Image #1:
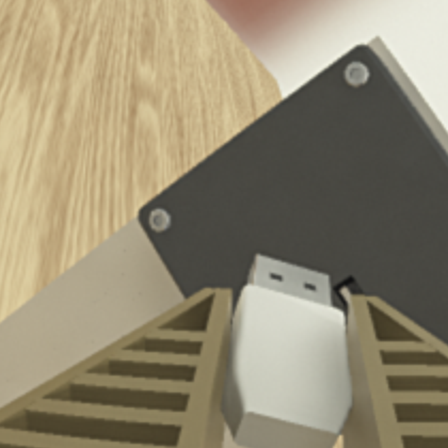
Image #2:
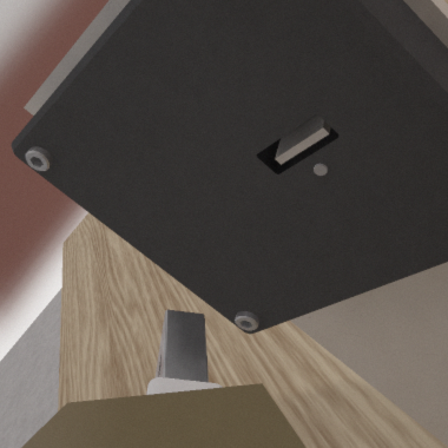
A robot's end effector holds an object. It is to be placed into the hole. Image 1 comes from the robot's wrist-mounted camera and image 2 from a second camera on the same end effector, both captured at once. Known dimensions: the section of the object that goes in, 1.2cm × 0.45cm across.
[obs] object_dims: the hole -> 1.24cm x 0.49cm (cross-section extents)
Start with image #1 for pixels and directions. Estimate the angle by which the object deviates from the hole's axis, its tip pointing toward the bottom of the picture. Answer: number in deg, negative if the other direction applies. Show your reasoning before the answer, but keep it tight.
Tip at [288, 276]
30 mm back along its center line: [286, 393]
If it were straight, that would be at [214, 303]
The difference has a component of 91.4 px toward the bottom of the picture
At about 8.18 px/mm, that's 91.4 / 8.18 = 11.2 mm
Its rear end leans asin(11.2 / 30) = 22° that way, so its tip points toward the top of the picture
Final answer: -22

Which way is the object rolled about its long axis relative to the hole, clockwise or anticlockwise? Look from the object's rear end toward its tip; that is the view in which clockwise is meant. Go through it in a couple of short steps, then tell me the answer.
Across its tip, its midline runs from [252, 265] to [324, 287]
Matched to the hole, that would run from [265, 249] to [311, 302]
So it's rolled about 34° anticlockwise
Final answer: Anticlockwise

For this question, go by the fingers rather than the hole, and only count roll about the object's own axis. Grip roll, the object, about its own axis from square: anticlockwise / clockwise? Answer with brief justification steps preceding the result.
Across its tip, its midline runs from [252, 265] to [324, 287]
Square in the fingers, that would run from [250, 274] to [326, 278]
So it's rolled about 15° clockwise
Final answer: Clockwise

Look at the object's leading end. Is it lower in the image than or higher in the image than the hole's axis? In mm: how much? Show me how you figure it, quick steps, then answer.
Tip at [288, 276], hole at [358, 306]
Gap along the axis ≈ 32.7 mm
Pushed straight in, it lands at [336, 259]
Its miss has a component of 46.9 px toward the top of the picture
Scale that way ≈ 4.96 px/mm
Offset = 46.9 / 4.96 = 9.5 mm
Final answer: 9.5 mm higher

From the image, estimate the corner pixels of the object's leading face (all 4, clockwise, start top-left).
[256, 253], [329, 275], [320, 298], [247, 277]

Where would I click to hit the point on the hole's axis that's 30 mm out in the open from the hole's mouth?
[321, 334]

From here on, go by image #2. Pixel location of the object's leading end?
[178, 353]

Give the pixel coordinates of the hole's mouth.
[296, 146]

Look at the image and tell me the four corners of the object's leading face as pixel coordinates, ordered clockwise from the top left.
[165, 307], [205, 312], [189, 395], [152, 391]

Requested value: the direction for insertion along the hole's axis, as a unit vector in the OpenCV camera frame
[0.30, -0.64, 0.71]

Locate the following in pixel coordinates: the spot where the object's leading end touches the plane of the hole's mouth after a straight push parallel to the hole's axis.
[241, 171]

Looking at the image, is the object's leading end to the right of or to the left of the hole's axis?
Left

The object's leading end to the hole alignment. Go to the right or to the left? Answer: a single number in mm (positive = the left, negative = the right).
-6.8
